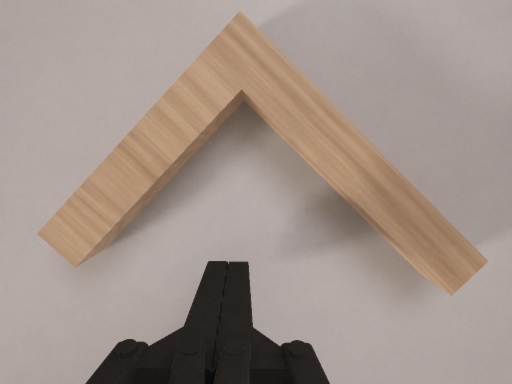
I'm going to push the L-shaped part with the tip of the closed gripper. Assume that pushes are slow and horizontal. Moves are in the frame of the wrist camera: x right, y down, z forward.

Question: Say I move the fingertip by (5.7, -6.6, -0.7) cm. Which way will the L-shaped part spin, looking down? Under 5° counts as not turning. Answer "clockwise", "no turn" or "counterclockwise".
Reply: counterclockwise

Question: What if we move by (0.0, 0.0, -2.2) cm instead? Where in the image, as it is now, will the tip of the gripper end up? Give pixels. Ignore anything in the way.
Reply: (222, 301)
